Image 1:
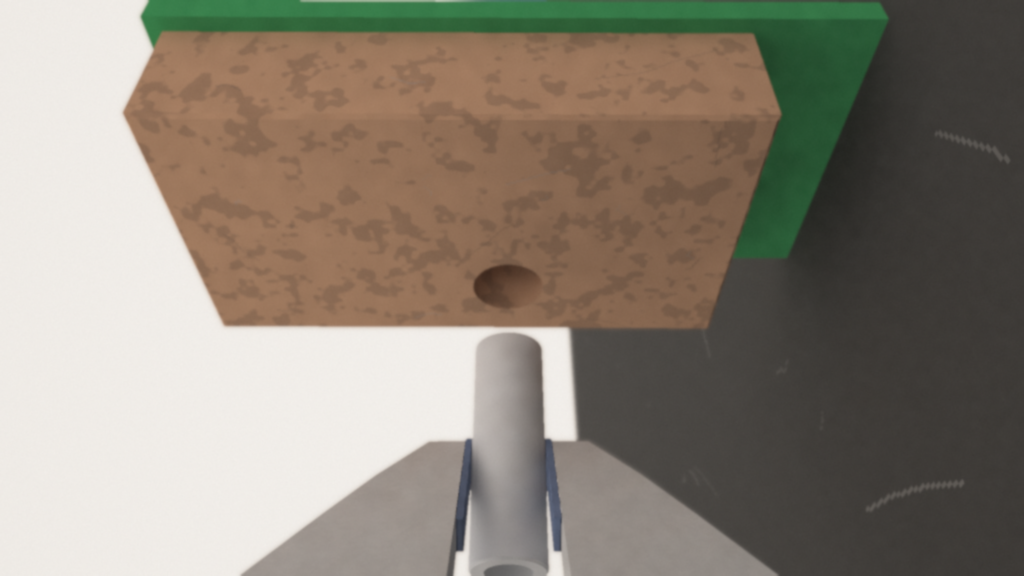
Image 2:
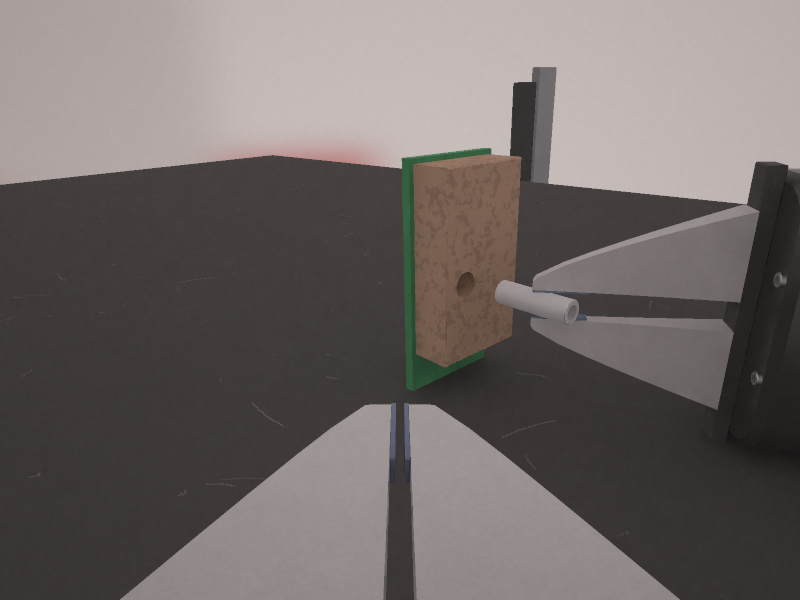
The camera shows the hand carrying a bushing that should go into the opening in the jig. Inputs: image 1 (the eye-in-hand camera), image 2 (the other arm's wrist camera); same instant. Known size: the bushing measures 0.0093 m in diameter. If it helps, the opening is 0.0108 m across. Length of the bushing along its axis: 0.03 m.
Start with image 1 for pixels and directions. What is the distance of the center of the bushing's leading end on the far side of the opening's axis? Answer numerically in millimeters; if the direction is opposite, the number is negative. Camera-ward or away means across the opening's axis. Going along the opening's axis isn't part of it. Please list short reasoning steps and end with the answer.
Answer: Image 1: leading end at (508, 351), opening at (508, 287)
Image 2: leading end at (502, 291), opening at (465, 285)
Let g be the gap along the axis, d the offset away from image 1's camera, and s the offset to the right in image 1
s ≈ 0.1 mm
In image 1 it looks 8.9 mm out along the axis: 0.77 g + 0.63 d = 8.9
In image 2 it looks 14.3 mm out along the axis: 0.78 g - 0.57 d + 0.27 s = 14.3
Solving: g = 15.1 mm, d = -4.4 mm
Final answer: -4.4
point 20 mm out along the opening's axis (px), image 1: (507, 399)
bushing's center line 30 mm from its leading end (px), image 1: (508, 569)
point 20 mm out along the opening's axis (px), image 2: (505, 297)
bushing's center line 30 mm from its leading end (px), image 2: (571, 312)
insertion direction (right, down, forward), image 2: [-0.66, -0.25, 0.70]
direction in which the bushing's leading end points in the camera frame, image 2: [-0.66, -0.25, 0.70]
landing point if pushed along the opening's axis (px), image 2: (473, 282)
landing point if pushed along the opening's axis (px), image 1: (508, 268)
